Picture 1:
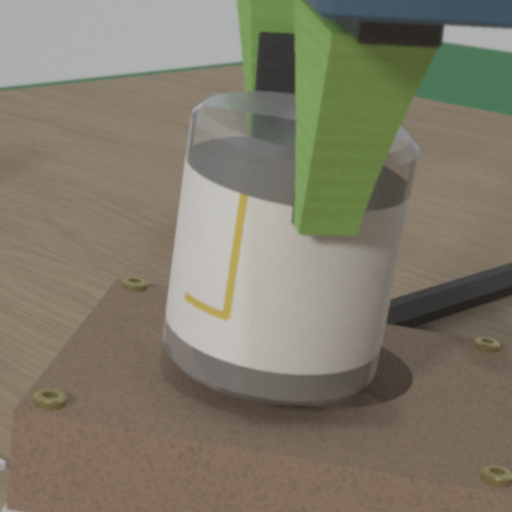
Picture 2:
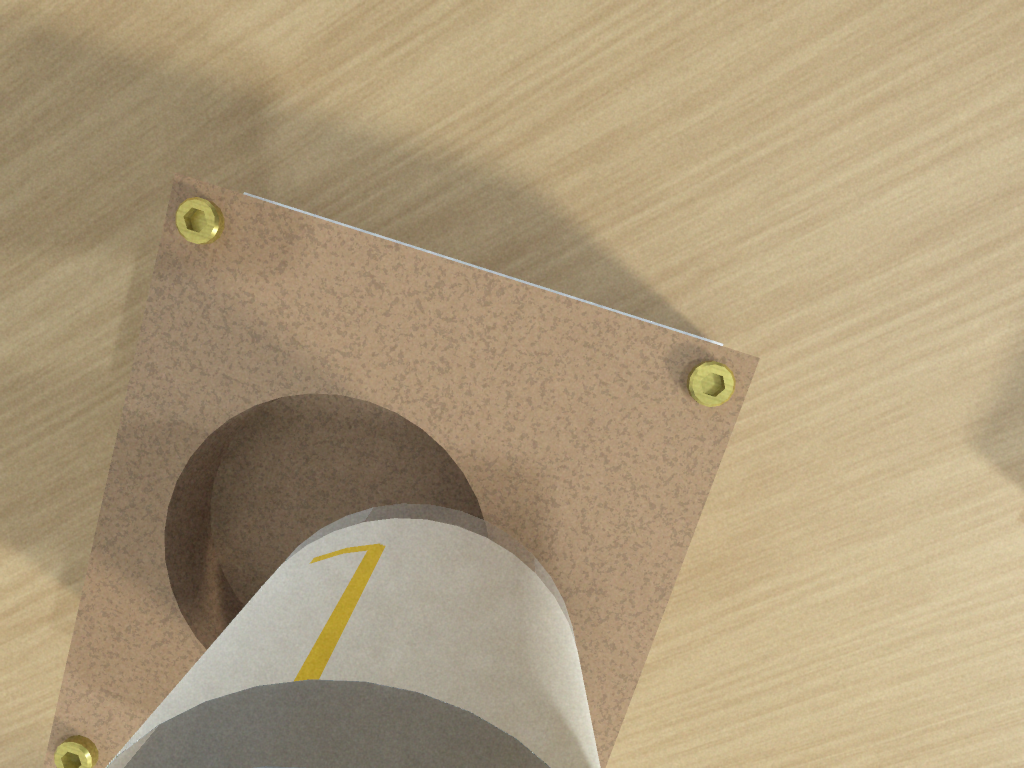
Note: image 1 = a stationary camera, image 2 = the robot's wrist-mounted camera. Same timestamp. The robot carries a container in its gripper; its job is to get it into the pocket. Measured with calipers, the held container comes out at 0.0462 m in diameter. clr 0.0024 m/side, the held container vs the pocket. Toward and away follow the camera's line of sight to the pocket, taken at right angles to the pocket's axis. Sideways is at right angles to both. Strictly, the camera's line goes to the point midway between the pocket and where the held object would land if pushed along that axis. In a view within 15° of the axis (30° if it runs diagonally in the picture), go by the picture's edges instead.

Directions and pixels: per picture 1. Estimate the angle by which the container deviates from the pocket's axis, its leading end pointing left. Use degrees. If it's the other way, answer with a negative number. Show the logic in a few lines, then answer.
Leading end at (269, 359)
30 mm back along its center line: (290, 229)
If it were straight, that would be at (288, 226)
The difference has a component of 2.3 px right
At about 4.83 px/mm, that's 2.3 / 4.83 = 0.5 mm
Its back end leans asin(0.5 / 30) = 1° that way, so its leading end points left
Answer: 1
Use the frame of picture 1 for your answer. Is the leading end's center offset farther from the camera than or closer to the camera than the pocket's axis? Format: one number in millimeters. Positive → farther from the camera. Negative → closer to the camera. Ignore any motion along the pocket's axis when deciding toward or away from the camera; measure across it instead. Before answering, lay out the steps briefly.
Picture 1: leading end at (269, 359), pocket at (303, 361)
Picture 2: leading end at (415, 652), pocket at (325, 557)
Let g be the gap along the axis, d the offset away from picture 1's camera, and s the offset to the right in picture 1
s ≈ -7.6 mm
In picture 1 it looks -0.7 mm out along the axis: 0.93 g + 0.36 d = -0.7
In picture 2 it looks 19.0 mm across the axis (right is positive): -0.9 d - 0.45 s = 19.0
Solving: g = 5.9 mm, d = -17.3 mm
Answer: -17.3
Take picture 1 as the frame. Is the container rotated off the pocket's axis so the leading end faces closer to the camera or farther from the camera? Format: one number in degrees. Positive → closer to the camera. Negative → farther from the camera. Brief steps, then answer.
If it were straight, the container would be seen about 69° from end-on
It's seen about 65° from end-on
Its back end leans 69 - 65 = 4° closer to the camera, so its leading end points farther from the camera
Answer: -4
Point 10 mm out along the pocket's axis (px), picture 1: (309, 320)
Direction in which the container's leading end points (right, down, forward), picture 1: [-0.17, 0.90, 0.39]
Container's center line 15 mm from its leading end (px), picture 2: (397, 720)
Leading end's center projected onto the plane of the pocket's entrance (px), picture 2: (423, 630)
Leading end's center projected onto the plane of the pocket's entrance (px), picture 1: (265, 385)
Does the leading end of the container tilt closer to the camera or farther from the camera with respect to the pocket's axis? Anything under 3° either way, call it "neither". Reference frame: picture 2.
neither
